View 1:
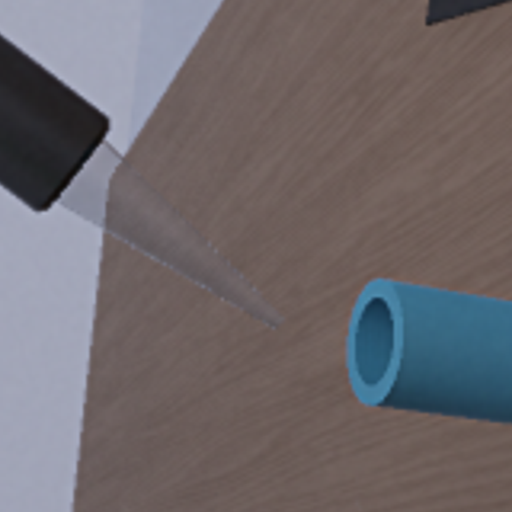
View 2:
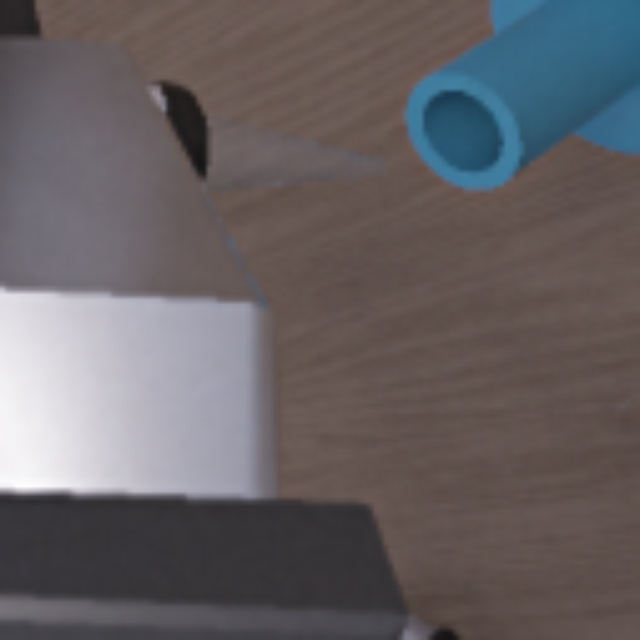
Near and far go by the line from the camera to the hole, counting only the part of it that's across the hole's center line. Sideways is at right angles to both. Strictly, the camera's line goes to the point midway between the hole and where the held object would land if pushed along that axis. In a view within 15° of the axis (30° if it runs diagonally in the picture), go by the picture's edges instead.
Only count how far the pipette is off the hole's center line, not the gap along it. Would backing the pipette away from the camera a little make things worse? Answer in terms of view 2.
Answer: Yes
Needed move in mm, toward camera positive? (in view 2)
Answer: 3 mm
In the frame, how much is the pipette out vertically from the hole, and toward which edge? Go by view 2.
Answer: 2 mm, toward the top edge
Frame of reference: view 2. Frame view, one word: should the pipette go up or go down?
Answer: down
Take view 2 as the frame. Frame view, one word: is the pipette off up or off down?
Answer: up
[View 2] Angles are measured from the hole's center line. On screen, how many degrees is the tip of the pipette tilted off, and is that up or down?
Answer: 26°, down
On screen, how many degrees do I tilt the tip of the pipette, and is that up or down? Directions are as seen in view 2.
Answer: 26°, up
